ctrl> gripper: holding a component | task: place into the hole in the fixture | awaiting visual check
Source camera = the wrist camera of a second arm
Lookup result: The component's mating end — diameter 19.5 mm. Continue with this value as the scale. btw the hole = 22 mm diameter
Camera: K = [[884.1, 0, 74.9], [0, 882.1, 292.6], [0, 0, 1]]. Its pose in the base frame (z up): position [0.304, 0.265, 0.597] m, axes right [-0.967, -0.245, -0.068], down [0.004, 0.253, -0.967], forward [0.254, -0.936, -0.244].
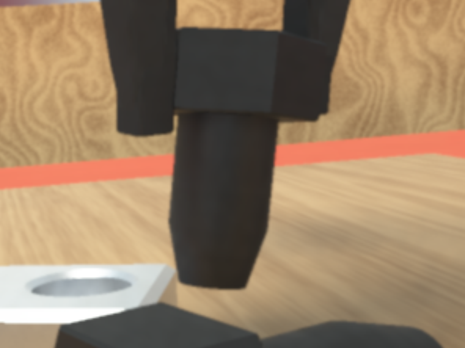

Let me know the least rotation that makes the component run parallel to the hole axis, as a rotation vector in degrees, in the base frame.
[-7, 6, 0]
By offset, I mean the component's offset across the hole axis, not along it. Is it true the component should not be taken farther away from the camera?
No
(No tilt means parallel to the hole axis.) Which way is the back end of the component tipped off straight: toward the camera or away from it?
The back end is tipped away from the camera.
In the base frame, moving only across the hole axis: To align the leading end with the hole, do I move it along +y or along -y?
-y
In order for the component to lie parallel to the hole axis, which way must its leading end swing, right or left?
Right
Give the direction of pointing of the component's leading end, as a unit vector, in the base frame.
[0.11, 0.12, -0.99]
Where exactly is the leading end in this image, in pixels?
(212, 284)
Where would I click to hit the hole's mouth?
(81, 282)
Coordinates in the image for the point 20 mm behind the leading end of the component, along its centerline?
(221, 183)
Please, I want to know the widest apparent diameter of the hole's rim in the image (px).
101
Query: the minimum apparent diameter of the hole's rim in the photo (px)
24
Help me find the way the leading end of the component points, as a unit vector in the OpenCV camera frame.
[-0.07, 0.99, 0.16]
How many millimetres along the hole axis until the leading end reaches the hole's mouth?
1.4 mm
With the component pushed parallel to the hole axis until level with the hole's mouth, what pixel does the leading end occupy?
(212, 291)
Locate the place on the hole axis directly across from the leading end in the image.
(80, 276)
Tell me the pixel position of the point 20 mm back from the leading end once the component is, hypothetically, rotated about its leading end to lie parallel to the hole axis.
(208, 184)
